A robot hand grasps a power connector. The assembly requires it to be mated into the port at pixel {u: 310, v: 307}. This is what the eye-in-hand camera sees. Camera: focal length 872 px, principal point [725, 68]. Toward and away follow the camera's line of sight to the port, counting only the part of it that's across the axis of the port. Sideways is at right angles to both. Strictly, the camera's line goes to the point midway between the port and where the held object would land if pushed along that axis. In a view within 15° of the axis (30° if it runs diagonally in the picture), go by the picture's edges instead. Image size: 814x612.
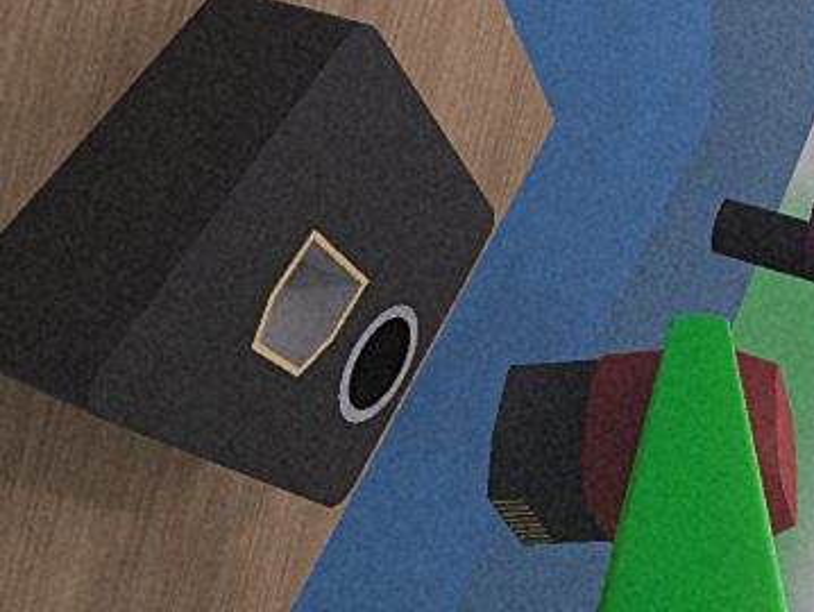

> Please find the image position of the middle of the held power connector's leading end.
[517, 459]
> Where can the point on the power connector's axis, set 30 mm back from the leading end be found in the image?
[779, 444]
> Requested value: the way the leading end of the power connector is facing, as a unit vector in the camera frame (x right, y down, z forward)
[-0.98, 0.12, 0.14]
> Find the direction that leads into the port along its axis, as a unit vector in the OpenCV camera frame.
[-0.94, -0.23, 0.25]
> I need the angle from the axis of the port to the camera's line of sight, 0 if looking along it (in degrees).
56°
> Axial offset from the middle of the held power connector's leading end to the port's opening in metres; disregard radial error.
0.0428 m
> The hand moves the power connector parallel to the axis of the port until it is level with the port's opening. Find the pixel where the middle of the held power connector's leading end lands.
[219, 342]
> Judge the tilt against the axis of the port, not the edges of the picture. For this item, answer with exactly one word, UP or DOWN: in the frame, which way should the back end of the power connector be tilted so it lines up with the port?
DOWN
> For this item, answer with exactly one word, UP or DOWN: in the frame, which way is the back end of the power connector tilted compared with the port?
UP
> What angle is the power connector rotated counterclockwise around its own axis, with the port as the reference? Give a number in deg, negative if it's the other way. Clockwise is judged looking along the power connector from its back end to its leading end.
-14
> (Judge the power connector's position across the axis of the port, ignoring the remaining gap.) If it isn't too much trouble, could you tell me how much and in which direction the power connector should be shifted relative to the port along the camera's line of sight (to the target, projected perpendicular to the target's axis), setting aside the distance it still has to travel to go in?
13.7 mm away from the camera
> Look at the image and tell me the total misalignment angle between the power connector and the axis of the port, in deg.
21°
